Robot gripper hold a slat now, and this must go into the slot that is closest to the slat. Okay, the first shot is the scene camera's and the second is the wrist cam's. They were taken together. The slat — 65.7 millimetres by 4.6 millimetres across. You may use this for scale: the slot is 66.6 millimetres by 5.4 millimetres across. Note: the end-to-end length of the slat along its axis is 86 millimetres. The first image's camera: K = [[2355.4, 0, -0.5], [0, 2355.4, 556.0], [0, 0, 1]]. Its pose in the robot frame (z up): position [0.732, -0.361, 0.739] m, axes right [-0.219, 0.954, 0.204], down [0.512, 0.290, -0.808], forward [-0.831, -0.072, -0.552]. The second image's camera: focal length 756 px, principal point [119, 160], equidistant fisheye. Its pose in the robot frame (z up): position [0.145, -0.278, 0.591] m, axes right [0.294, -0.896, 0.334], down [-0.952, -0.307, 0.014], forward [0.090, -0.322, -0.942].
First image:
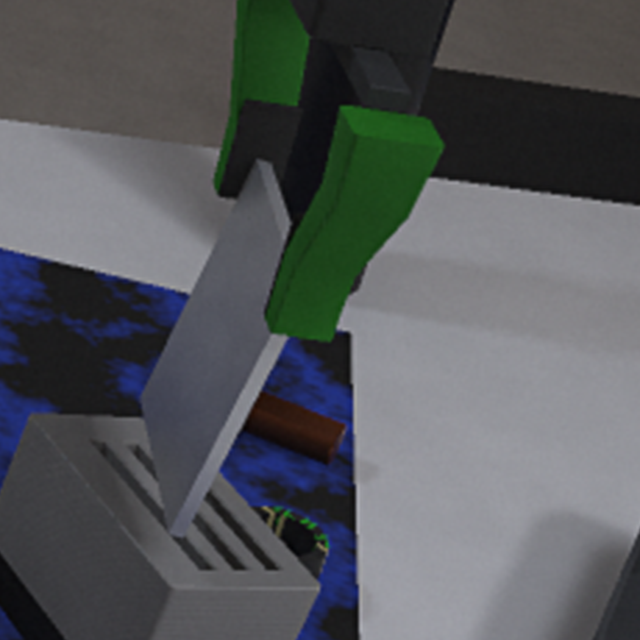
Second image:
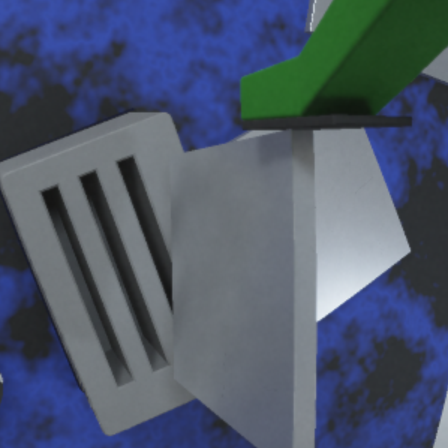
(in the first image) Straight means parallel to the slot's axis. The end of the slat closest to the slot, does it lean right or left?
It leans left.
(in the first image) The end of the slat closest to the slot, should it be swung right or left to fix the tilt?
It should be swung right.
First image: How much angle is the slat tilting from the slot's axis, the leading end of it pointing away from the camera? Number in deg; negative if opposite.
6
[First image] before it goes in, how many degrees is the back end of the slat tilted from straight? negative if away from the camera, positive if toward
+6°
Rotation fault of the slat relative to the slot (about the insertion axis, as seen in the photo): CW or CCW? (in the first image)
CW
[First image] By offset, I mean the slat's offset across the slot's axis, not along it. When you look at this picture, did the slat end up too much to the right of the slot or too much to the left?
left
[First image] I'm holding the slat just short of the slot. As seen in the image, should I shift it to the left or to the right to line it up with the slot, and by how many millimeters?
To the right, 1.6 mm
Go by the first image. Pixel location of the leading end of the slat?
[160, 466]
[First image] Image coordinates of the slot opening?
[151, 502]
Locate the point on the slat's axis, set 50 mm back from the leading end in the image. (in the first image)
[229, 328]
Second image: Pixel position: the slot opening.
[162, 260]
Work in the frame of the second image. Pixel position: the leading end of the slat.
[179, 268]
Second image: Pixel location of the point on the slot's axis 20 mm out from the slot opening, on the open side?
[181, 273]
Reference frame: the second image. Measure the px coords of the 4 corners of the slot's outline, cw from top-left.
[117, 162], [133, 156], [204, 350], [188, 357]
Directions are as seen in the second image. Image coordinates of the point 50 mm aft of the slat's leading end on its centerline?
[238, 286]
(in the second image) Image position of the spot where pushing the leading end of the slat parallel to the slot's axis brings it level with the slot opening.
[167, 260]
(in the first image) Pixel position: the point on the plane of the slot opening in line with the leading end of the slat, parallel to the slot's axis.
[145, 501]
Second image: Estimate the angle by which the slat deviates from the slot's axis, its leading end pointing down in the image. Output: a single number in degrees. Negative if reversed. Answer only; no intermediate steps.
7
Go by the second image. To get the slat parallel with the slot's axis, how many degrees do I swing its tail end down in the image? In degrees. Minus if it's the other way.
7
